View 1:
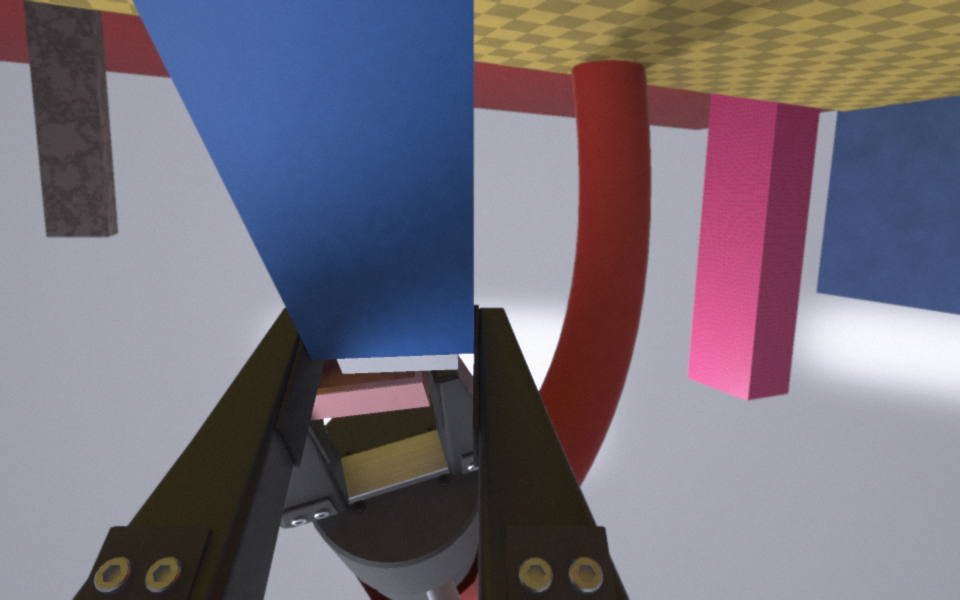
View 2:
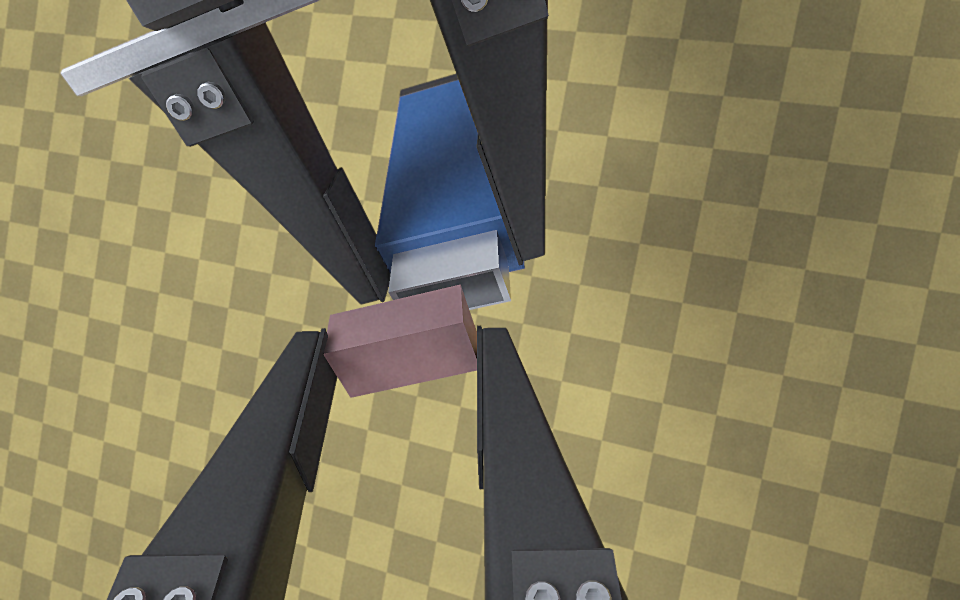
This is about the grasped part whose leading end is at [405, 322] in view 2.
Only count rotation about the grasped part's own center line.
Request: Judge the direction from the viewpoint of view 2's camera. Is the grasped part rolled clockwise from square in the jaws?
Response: no
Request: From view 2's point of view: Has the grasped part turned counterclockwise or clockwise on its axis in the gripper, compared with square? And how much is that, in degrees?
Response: counterclockwise, 12°
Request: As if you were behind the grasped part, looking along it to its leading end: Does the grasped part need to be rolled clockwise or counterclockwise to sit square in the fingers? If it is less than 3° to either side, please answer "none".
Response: clockwise
